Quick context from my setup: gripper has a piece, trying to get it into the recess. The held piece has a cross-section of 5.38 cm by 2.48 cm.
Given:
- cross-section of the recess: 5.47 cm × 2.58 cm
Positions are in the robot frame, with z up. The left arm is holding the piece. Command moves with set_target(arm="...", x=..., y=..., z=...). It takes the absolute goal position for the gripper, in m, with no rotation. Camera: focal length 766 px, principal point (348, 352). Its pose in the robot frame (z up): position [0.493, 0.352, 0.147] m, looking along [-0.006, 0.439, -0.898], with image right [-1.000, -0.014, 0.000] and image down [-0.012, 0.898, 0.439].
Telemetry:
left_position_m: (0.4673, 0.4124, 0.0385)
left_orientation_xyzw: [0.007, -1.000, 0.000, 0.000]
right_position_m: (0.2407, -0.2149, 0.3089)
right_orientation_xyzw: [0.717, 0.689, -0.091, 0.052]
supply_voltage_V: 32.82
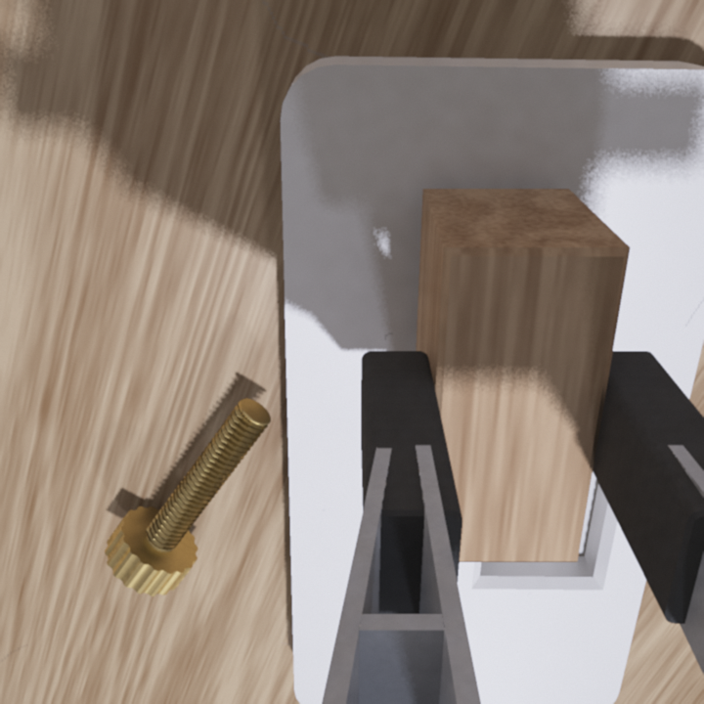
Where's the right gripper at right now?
(0.2407, -0.2149, 0.3089)
